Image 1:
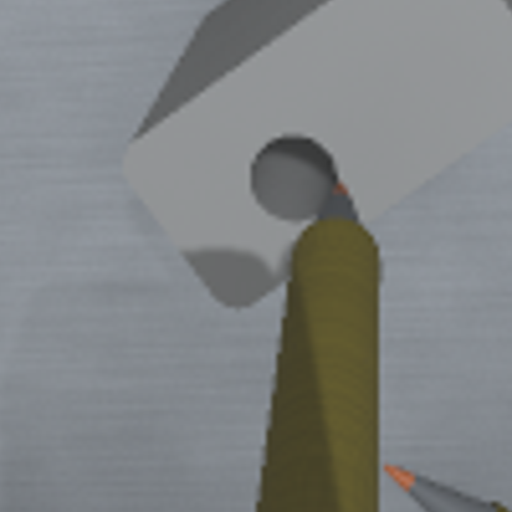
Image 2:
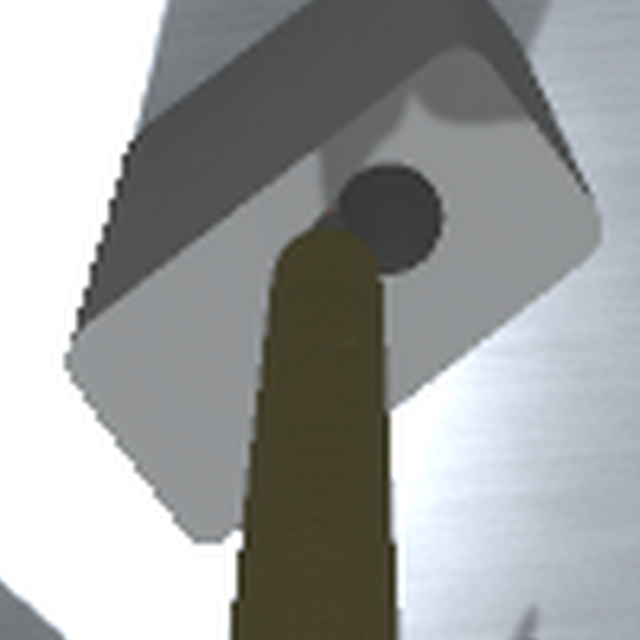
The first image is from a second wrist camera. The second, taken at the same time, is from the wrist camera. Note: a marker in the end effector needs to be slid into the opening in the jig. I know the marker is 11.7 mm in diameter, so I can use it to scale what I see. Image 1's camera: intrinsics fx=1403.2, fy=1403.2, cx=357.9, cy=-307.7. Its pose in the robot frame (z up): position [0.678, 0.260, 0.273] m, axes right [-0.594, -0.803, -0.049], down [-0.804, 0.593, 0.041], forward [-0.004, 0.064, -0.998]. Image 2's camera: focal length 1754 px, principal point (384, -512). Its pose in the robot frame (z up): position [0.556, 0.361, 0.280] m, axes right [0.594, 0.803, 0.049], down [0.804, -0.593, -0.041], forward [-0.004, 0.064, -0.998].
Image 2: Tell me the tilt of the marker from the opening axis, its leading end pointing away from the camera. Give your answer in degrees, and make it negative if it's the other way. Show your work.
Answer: If it were straight, the marker would be seen about 20° from end-on
It's seen about 18° from end-on
Its rear end leans 20 - 18 = 2° towards the camera, so its leading end points away from the camera
Answer: +2
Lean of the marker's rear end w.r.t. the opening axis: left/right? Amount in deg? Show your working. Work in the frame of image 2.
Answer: Leading end at (329, 212)
50 mm back along its center line: (322, 398)
If it were straight, that would be at (339, 420)
The difference has a component of 14.6 px left
At about 11.26 px/mm, that's 14.6 / 11.26 = 1.3 mm
Its rear end leans asin(1.3 / 50) = 1° that way, so its leading end points right
Answer: left, 1°
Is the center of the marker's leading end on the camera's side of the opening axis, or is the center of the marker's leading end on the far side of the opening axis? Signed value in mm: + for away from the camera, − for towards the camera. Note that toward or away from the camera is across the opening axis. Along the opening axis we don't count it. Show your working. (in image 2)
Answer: Image 2: leading end at (329, 212), opening at (388, 218)
Image 1: leading end at (341, 186), opening at (293, 178)
Let g be the gap along the axis, d the offset away from image 2's camera, and s the offset to the right in image 2
s ≈ -6.9 mm
In image 2 it looks -1.7 mm out along the axis: 0.35 g + 0.94 d + 0.04 s = -1.7
In image 1 it looks -0.6 mm out along the axis: 0.38 g - 0.88 d + 0.3 s = -0.6
Solving: g = 0.2 mm, d = -1.6 mm
Answer: -1.6
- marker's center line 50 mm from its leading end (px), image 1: (327, 379)
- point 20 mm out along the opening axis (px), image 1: (279, 236)
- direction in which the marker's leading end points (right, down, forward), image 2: [-0.02, 0.08, 1.00]
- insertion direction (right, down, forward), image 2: [-0.05, 0.04, 1.00]
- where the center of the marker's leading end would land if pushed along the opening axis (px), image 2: (329, 211)
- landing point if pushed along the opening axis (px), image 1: (341, 185)
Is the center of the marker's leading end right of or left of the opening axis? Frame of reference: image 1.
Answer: right
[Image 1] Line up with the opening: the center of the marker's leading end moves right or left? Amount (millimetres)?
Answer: left, 7.1 mm
